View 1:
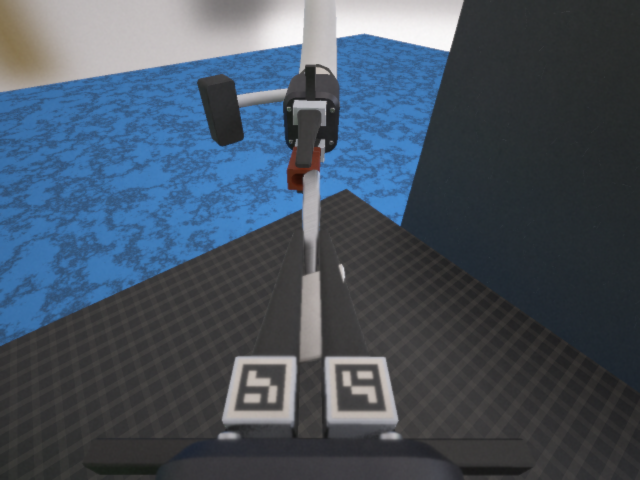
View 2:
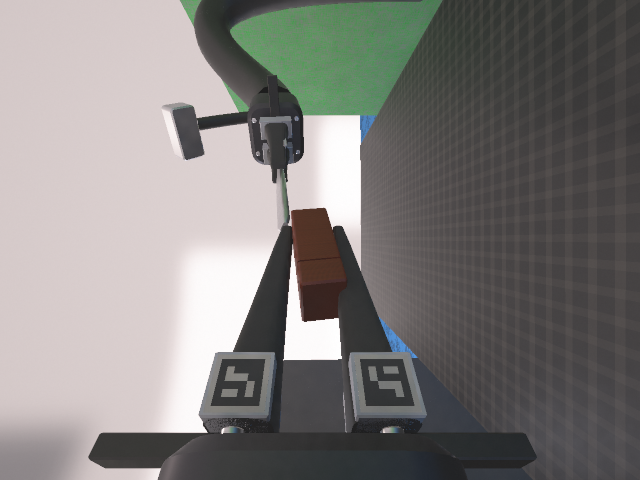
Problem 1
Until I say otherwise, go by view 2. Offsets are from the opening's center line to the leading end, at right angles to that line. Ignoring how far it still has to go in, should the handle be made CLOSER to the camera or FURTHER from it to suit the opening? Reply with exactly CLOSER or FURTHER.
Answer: CLOSER
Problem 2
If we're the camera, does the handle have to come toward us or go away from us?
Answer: toward us
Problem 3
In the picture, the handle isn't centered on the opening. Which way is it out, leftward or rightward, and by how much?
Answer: Leftward, 13 mm
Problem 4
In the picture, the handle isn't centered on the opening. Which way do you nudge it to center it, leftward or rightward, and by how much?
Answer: Rightward, 13 mm
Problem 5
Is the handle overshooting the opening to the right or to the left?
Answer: left
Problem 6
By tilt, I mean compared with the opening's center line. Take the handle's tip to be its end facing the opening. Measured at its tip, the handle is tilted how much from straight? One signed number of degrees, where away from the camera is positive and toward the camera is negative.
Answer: -3°
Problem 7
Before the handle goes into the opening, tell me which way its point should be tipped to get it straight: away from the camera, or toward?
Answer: Away
